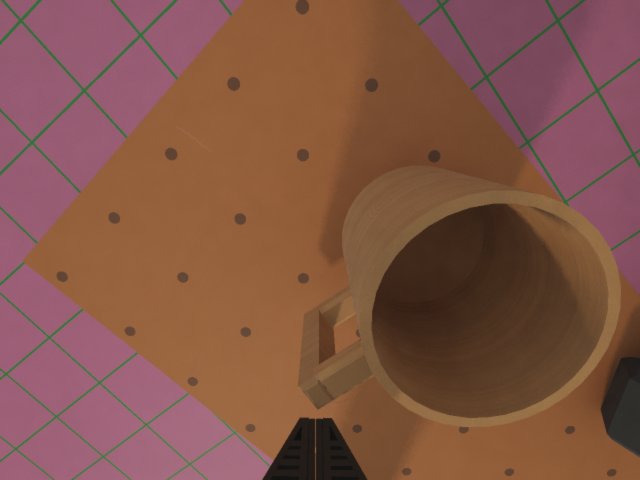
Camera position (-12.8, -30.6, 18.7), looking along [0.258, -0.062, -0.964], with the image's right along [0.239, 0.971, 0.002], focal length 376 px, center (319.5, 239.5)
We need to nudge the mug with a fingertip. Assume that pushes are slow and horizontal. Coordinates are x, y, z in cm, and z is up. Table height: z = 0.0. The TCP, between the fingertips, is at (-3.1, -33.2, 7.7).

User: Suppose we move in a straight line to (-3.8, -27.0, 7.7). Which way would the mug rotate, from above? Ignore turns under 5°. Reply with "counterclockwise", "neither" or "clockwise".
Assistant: counterclockwise

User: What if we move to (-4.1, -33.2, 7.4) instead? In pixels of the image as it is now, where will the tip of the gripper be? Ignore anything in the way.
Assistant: (306, 404)

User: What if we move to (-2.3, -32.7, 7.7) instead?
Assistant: (335, 448)
